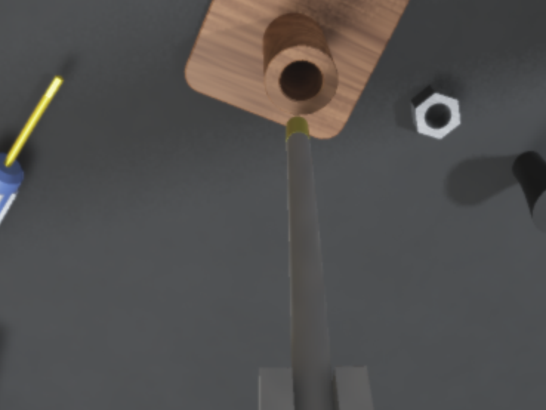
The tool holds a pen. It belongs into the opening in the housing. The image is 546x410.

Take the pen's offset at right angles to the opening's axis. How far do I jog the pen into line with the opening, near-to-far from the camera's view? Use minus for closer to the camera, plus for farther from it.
-16.0 mm
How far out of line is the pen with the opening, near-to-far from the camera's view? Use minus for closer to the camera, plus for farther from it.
+16.0 mm
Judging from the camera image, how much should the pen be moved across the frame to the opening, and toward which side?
4.1 mm toward the right
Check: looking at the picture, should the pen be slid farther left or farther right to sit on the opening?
Farther right
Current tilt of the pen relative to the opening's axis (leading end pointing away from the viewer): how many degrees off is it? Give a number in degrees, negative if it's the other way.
0
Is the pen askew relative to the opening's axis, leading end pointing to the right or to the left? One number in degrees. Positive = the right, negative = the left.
2
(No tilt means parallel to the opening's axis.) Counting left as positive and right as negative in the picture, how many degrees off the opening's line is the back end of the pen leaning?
2°
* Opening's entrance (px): [301, 81]
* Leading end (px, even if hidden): [297, 125]
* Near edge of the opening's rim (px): [298, 61]
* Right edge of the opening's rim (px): [322, 77]
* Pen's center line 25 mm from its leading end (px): [299, 157]
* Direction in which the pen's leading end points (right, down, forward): [0.03, -0.47, 0.88]
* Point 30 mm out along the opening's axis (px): [308, 116]
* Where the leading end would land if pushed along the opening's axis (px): [297, 124]
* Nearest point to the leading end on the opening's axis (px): [301, 81]
